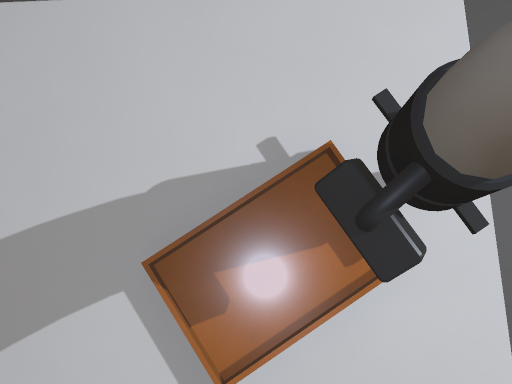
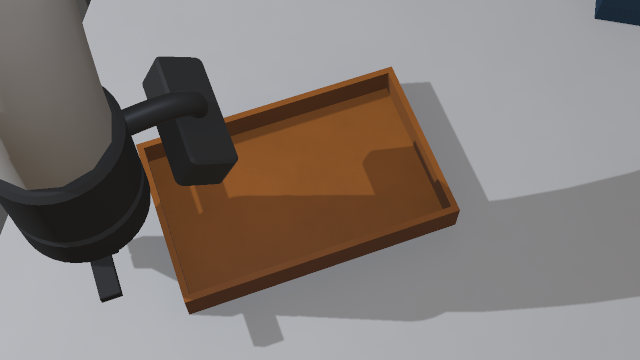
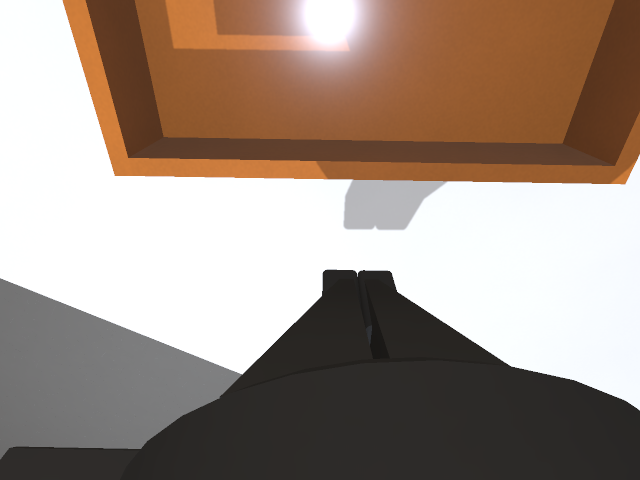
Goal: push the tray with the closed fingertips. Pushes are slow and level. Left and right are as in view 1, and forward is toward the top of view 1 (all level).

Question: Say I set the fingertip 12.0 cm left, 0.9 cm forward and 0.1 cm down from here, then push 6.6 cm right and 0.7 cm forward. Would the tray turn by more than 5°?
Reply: Yes
